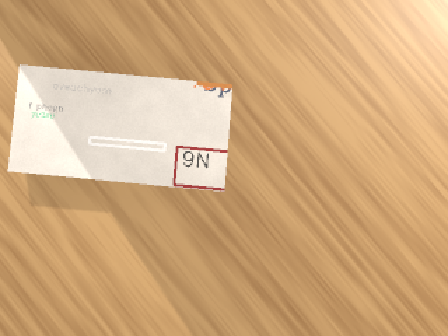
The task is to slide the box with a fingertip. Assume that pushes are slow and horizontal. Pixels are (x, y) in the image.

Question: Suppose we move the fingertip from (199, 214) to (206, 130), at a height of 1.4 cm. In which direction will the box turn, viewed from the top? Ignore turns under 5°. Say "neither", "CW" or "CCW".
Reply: CCW
